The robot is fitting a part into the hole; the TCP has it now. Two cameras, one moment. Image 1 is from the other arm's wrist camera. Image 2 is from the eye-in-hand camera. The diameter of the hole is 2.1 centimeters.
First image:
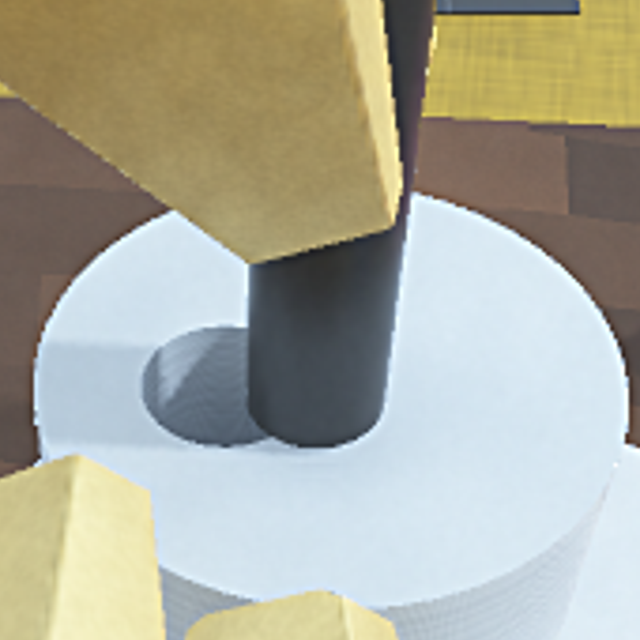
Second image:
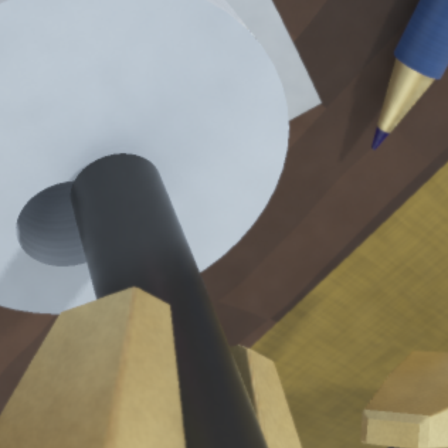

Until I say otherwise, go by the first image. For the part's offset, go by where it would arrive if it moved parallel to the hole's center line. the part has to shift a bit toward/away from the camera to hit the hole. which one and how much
away, 2.7 mm
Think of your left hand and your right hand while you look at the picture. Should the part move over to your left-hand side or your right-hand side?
It should move over to the left-hand side.
